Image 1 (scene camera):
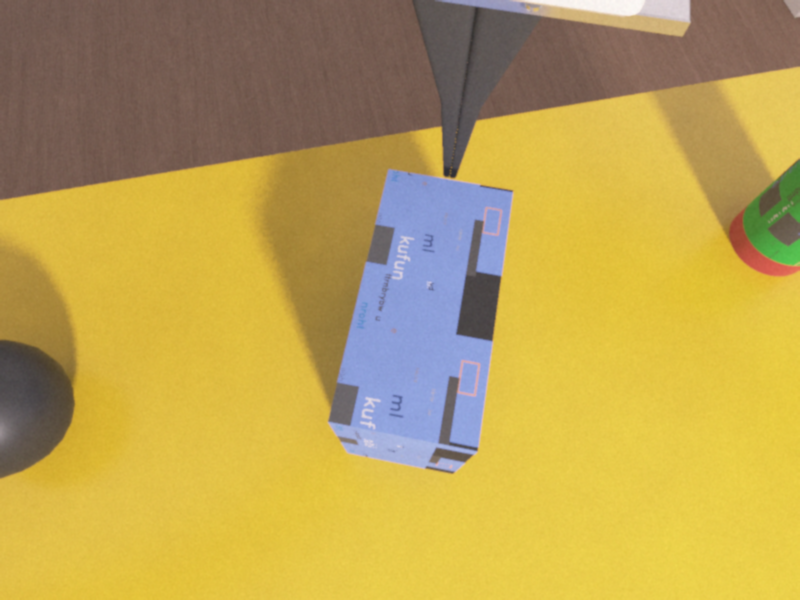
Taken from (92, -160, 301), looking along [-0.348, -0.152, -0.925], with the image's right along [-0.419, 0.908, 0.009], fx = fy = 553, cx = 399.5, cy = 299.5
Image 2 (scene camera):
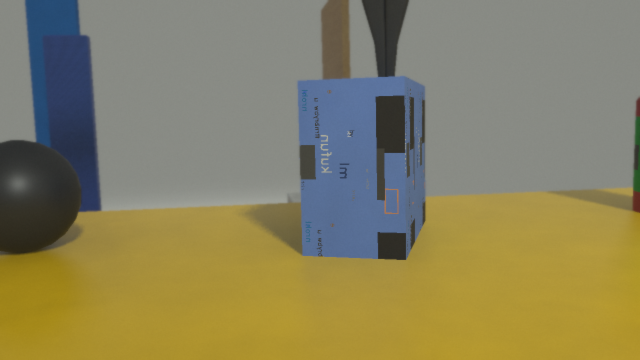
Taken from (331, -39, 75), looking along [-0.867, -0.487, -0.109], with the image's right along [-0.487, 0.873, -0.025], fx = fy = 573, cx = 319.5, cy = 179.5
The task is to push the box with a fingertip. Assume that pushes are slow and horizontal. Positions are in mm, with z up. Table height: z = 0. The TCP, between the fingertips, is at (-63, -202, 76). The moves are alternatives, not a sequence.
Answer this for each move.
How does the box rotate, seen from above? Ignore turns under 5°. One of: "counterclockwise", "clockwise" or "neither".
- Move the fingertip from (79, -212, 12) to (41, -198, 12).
counterclockwise
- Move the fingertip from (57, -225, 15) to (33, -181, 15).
counterclockwise
